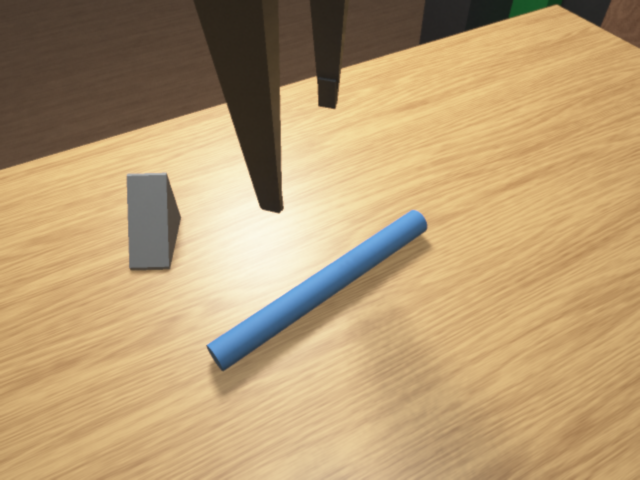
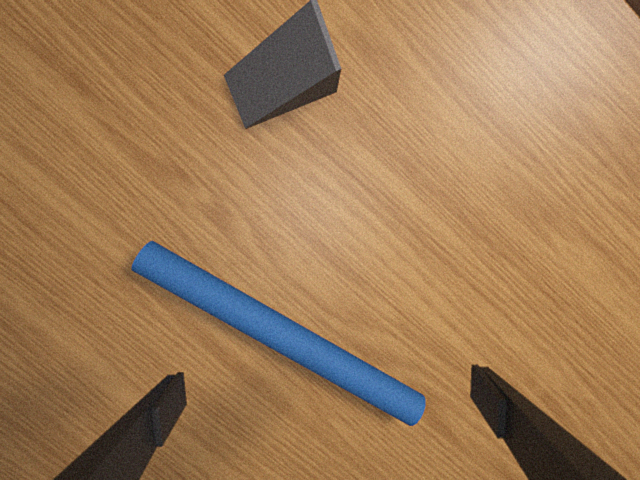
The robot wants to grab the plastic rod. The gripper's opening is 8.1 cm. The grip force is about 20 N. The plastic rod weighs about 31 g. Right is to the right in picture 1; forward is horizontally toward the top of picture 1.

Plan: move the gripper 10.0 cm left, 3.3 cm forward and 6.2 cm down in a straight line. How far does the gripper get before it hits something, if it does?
All the way
